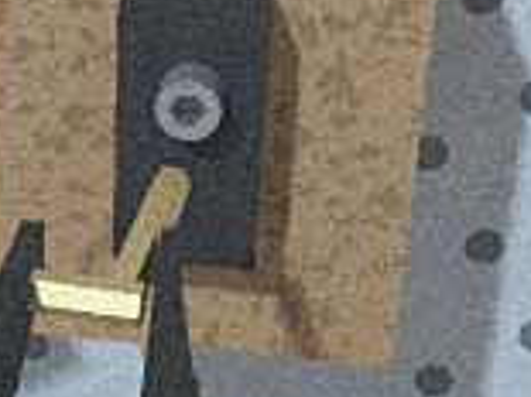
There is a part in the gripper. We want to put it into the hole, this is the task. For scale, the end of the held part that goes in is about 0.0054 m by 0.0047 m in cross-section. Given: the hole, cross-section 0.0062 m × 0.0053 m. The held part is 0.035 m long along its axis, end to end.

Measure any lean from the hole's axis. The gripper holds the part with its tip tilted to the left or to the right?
The tip is tilted to the right.
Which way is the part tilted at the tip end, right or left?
Right
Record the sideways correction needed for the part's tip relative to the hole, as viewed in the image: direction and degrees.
Left, 5.6°
